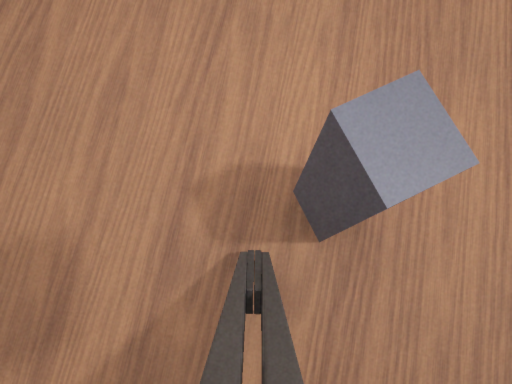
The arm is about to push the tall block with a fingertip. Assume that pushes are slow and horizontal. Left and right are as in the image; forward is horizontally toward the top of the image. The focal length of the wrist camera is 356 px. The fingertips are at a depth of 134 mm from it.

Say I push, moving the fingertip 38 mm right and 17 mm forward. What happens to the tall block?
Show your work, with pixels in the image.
The push goes from [254, 260] to [353, 217].
In the image, it goes mostly right.
The center of mass is at [354, 182]. Projected to the push's height, it's at [332, 202].
The push's line passes below the center of mass.
Pushing right, below the center of mass, turns it counterclockwise.
Answer: It slides, and turns counterclockwise by about 60° (seen from above).
